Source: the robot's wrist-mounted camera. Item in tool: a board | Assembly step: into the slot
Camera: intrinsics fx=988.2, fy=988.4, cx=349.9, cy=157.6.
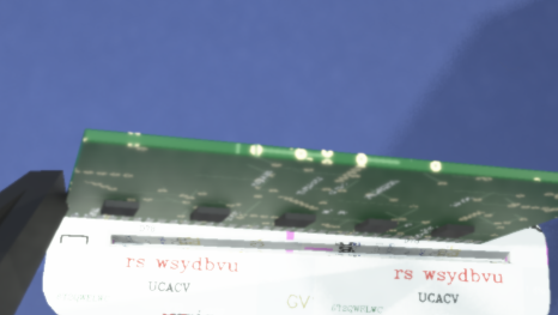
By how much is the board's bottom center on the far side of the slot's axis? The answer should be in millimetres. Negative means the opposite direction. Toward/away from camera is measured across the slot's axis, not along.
-1.1
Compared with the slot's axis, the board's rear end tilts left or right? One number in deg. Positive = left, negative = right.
-15
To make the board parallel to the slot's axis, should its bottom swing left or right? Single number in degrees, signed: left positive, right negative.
-15
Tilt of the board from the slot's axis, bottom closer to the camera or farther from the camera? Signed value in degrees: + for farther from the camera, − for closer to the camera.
7
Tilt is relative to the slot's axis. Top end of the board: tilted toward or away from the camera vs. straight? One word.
toward
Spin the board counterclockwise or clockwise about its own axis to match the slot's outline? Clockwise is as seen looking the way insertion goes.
Clockwise
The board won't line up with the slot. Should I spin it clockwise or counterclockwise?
Spin it 3° clockwise.
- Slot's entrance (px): (312, 247)
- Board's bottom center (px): (284, 227)
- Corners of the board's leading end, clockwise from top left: (72, 208), (471, 235), (471, 244), (71, 218)
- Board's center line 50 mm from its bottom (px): (384, 163)
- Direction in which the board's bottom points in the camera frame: [-0.32, 0.23, 0.92]
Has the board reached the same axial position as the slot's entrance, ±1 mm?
No
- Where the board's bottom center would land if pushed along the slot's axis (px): (283, 250)
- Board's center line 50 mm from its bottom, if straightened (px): (290, 105)
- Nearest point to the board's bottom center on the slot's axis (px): (316, 224)
